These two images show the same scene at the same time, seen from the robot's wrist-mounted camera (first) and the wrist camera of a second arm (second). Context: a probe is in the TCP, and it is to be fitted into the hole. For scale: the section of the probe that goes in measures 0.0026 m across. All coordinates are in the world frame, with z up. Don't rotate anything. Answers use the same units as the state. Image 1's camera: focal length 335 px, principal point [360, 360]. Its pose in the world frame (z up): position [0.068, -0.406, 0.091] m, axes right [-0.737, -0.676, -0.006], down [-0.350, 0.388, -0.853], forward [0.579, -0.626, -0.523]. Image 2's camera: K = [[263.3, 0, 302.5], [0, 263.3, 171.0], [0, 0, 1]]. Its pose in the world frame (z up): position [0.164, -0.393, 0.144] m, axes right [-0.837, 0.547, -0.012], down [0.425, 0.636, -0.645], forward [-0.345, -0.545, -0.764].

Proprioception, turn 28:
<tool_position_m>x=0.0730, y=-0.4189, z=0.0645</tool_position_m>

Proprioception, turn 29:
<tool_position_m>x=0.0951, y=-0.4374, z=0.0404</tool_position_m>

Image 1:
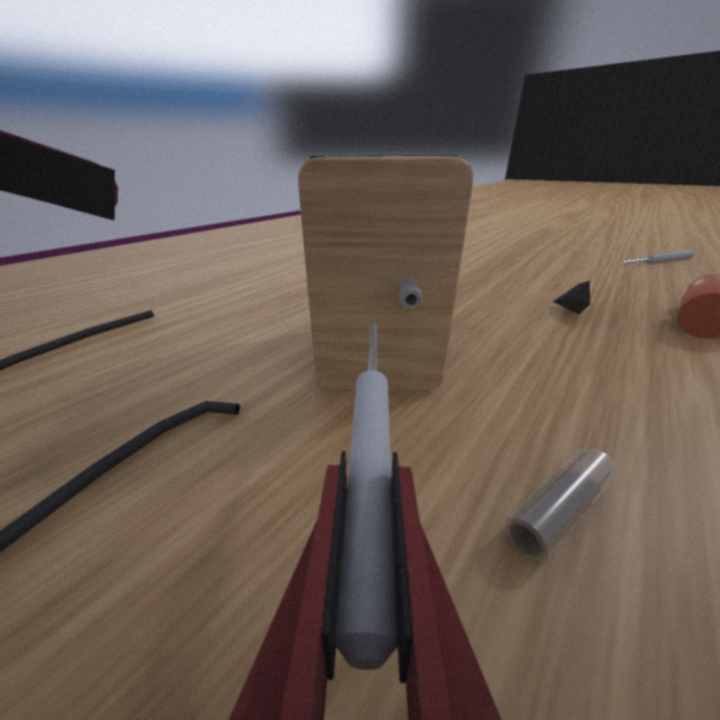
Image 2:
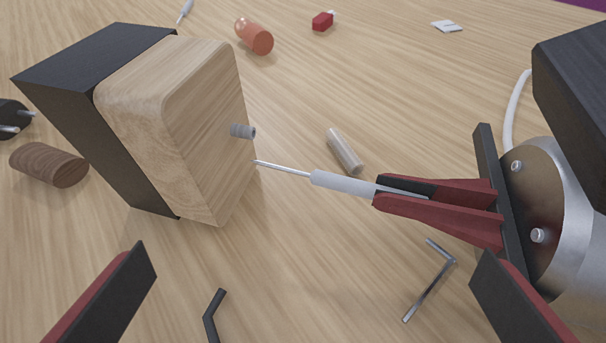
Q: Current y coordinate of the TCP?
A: -0.4374

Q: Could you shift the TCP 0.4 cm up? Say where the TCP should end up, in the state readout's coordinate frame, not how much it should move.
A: x=0.0951, y=-0.4374, z=0.0444

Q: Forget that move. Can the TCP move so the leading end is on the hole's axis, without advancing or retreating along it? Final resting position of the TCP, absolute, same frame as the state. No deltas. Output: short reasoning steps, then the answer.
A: Now at x=0.0951, y=-0.4374, z=0.0404
Move by x=-0.0098, y=-0.0083, z=0.0070
x: 0.0951 - 0.0098 = 0.0853
y: -0.4374 - 0.0083 = -0.4457
z: 0.0404 + 0.0070 = 0.0474
So: x=0.0853, y=-0.4457, z=0.0474
